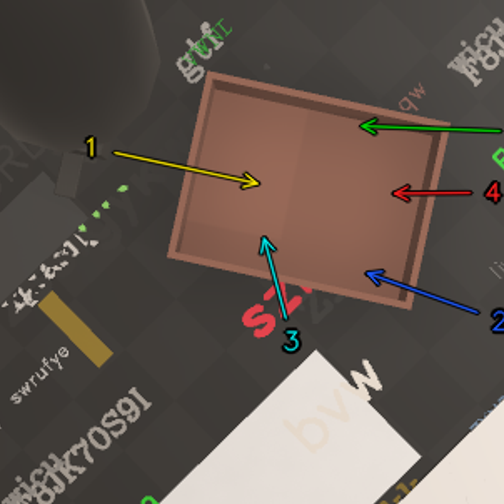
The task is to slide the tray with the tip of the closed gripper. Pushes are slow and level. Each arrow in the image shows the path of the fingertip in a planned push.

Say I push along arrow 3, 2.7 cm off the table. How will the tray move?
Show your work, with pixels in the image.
The push goes from (285, 318) to (264, 238).
In the image, it goes mostly up.
The center of mass is at (307, 193).
The push's line passes left of the center of mass.
Pushing up, left of the center of mass, turns it clockwise.
Answer: It slides, and turns clockwise by about 15° (seen from above).
